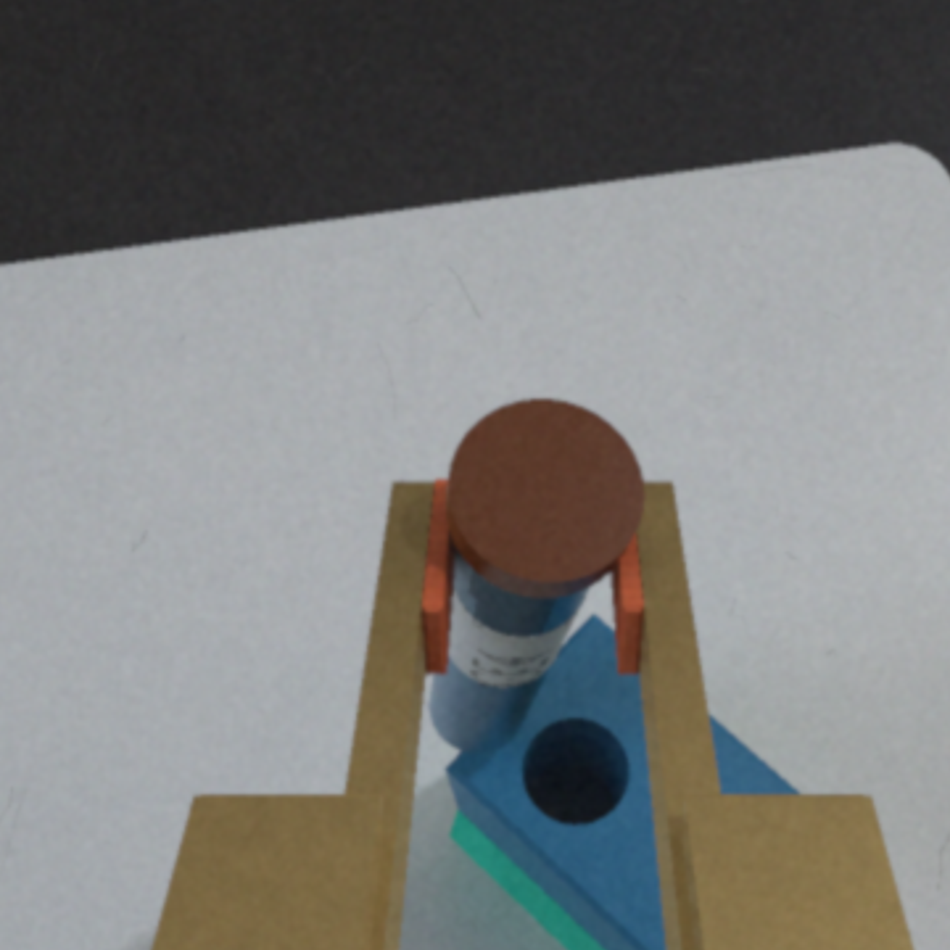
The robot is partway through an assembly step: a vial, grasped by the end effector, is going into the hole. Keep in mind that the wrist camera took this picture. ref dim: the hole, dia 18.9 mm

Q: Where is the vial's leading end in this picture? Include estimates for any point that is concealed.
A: [477, 706]

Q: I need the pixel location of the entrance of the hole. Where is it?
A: [575, 770]

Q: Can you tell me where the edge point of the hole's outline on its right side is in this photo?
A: [629, 770]

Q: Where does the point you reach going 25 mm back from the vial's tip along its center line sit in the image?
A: [489, 670]

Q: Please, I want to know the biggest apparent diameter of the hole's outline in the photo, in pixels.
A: 108

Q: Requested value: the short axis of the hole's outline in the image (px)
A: 106

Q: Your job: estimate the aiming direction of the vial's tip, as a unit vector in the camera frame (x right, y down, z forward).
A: [-0.11, 0.34, 0.93]

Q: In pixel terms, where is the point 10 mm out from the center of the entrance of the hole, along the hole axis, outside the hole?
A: [577, 759]

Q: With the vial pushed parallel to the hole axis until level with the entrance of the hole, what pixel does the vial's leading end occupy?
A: [479, 716]

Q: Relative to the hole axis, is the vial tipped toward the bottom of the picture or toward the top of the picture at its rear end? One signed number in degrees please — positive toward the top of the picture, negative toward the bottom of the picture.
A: 0

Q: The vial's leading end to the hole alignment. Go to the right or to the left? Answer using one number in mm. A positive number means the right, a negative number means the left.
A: 17.0

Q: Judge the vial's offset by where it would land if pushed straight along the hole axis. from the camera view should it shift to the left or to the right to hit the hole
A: to the right

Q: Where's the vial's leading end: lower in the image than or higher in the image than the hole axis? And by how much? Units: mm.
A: 9.7 mm higher

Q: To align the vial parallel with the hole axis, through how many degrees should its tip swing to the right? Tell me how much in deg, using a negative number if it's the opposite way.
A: 6
